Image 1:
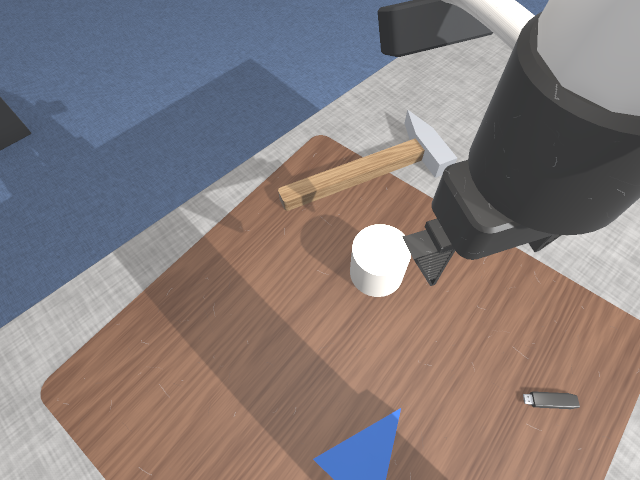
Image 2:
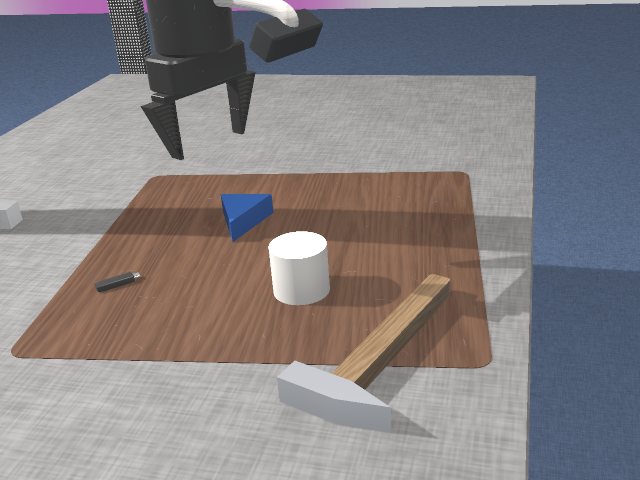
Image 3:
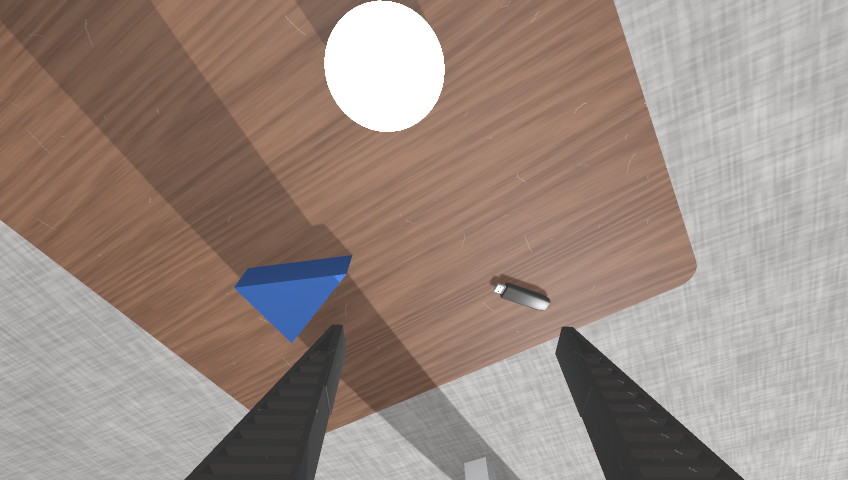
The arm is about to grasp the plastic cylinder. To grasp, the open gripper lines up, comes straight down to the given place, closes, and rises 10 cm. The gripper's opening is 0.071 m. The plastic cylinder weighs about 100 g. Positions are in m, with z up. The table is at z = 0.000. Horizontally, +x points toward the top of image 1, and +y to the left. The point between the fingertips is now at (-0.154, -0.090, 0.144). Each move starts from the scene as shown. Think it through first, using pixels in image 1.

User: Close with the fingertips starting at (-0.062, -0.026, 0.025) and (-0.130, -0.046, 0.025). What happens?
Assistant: Open fingertips: (361, 233) and (386, 295)
Their height above the table: 0.025 m
Way in: clear.
The fingers overlap it by 0.025 m from their tips.
Width at the pads: 0.053 m
Once gripped, the pads press on it head-on.
Weight: about 100 g
Center of mass: (378, 261), 0.006 m horizontally from the middle of where it's gripped
The pads can hold that.
Answer: It's held firmly, and lifts cleanly.

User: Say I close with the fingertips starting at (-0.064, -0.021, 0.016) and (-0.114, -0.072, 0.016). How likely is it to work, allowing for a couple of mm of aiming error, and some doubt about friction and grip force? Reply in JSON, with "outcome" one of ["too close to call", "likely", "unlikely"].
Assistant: Open fingertips: (356, 240) and (410, 283)
Their height above the table: 0.016 m
Way in: clear.
The fingers overlap it by 0.034 m from their tips.
Width at the pads: 0.053 m
Once gripped, the pads press on it head-on.
Weight: about 100 g
Center of mass: (378, 261), 0.007 m horizontally from the middle of where it's gripped
The pads can hold that.
Answer: {"outcome": "likely"}

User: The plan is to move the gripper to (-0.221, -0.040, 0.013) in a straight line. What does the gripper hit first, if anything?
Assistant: Path of the gripper's tip: (481, 260) to (387, 402)
Height above the table: 0.144 m to 0.013 m
Nothing is in the way.
Answer: Nothing
